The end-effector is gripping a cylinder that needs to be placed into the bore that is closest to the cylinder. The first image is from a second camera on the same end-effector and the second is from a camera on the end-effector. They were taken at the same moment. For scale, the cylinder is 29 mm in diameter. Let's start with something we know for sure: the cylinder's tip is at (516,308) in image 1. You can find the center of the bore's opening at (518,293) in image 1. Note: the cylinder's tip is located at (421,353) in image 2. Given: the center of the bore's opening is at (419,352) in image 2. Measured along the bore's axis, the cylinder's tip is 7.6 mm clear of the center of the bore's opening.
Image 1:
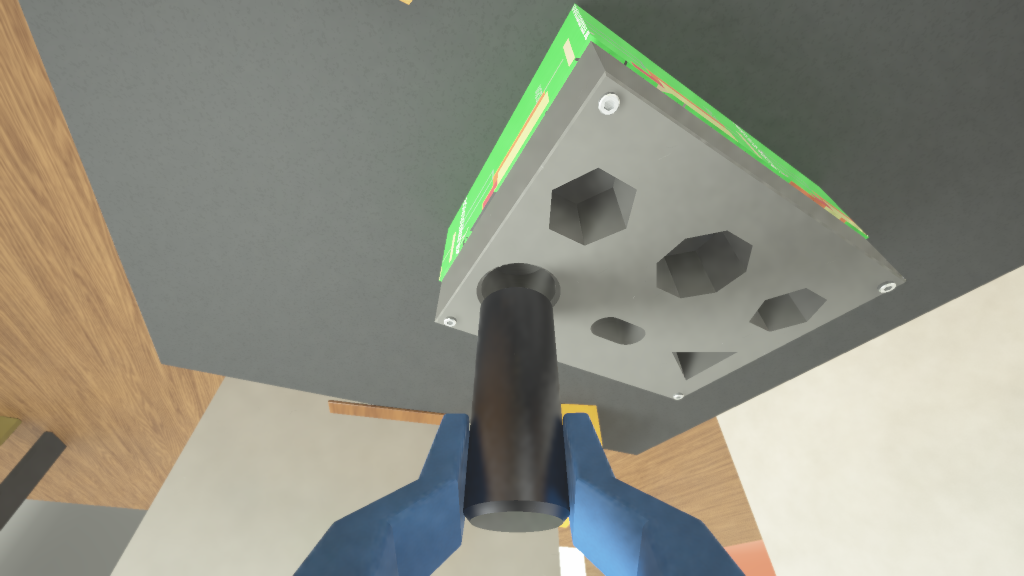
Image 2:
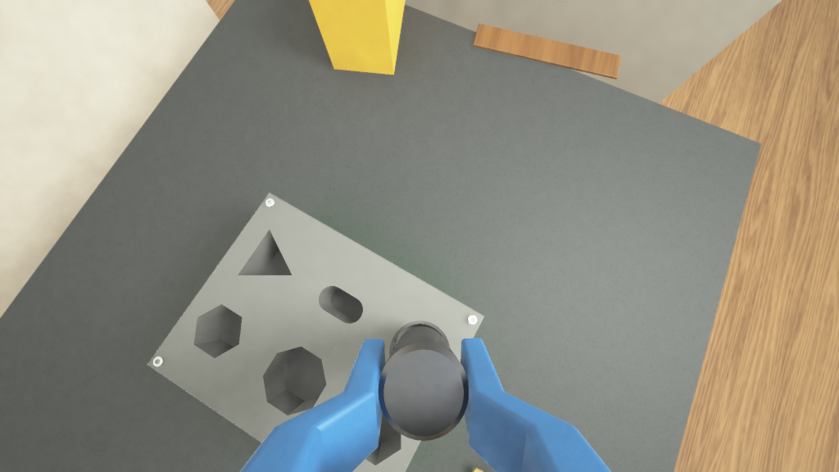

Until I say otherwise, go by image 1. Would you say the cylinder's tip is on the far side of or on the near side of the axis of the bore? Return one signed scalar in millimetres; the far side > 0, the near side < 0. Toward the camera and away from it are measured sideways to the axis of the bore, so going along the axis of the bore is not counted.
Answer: 0
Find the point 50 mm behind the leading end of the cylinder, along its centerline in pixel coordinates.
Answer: (516,431)
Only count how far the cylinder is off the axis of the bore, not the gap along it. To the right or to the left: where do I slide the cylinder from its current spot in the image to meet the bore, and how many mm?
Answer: To the right, 1 mm
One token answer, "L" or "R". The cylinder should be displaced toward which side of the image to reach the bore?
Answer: R
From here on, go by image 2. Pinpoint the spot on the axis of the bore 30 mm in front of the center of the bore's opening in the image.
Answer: (419,362)
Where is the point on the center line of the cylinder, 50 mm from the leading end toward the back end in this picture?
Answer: (422,374)
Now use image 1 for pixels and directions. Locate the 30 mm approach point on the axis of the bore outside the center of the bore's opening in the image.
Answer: (519,355)
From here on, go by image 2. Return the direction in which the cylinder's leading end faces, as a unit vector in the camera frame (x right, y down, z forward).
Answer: [0.00, 0.21, 0.98]
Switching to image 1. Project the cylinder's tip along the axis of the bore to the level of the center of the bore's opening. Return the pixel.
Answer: (516,293)
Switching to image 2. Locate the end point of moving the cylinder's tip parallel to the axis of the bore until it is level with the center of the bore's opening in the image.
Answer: (421,351)
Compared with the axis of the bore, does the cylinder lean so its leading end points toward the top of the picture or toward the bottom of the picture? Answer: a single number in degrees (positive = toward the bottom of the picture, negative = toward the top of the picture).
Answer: 0.0
